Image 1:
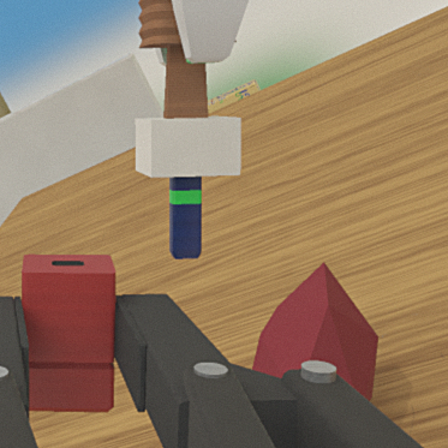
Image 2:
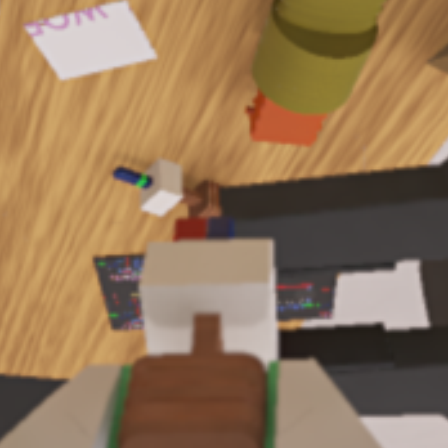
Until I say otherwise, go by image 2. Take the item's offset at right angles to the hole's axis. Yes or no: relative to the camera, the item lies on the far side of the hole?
No
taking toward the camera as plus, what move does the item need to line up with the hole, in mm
-22.3 mm
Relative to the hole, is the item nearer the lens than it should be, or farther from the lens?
Nearer
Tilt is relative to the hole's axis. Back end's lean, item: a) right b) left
b
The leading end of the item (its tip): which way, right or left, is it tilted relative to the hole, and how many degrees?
Right, 2.4°
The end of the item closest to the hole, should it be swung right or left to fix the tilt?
It should be swung left.
